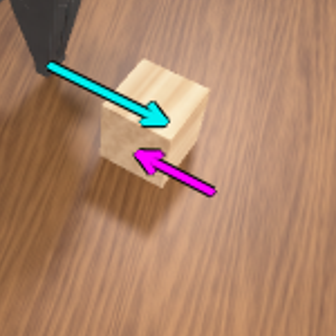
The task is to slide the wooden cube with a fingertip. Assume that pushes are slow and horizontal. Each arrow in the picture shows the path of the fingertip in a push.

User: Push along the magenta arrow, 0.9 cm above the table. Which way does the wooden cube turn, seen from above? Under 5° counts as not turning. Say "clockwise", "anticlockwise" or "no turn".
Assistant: clockwise
